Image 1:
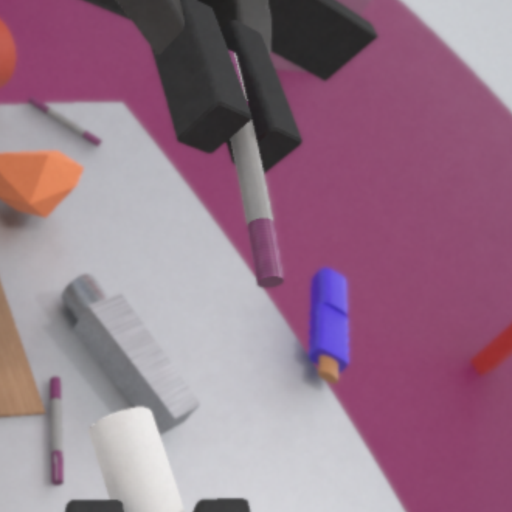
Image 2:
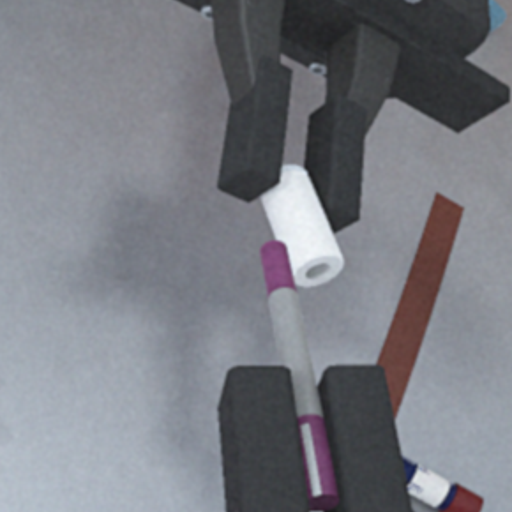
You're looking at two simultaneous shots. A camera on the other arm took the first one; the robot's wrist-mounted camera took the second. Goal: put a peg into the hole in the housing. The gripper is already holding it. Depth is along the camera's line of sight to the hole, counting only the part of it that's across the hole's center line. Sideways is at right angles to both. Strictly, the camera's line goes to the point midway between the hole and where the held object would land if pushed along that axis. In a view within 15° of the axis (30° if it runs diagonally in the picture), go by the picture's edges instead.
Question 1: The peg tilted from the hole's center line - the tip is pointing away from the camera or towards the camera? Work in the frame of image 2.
away

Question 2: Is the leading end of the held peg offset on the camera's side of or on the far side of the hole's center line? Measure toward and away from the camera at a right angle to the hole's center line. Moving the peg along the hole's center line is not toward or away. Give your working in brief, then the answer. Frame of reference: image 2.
Image 2: tip at (273, 250), hole at (318, 271)
Image 1: tip at (270, 282), hole at (119, 420)
Let g be the gap along the axis, d the offset away from image 2's camera, and s the offset to the right in image 2
s ≈ -6.2 mm
In image 2 it looks -6.0 mm out along the axis: 0.86 g + 0.51 d + 0.01 s = -6.0
In image 1 it looks 31.7 mm across the axis (right is positive): -0.92 d - 0.4 s = 31.7
Solving: g = 11.9 mm, d = -31.8 mm
Answer: camera's side
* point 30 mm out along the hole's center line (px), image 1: (66, 268)
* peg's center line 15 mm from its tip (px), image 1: (256, 203)
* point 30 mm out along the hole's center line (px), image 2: (367, 402)
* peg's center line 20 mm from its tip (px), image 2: (291, 342)
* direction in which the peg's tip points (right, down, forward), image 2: [0.00, -0.64, 0.77]
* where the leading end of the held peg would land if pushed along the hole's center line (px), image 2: (253, 196)
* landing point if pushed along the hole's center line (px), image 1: (297, 345)
